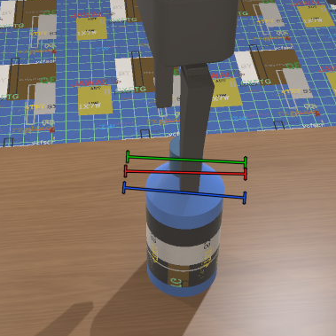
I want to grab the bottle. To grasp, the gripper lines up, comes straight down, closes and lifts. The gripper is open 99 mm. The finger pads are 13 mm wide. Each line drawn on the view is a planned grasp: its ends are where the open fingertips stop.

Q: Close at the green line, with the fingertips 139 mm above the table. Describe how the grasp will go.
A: It's held firmly, and lifts cleanly.
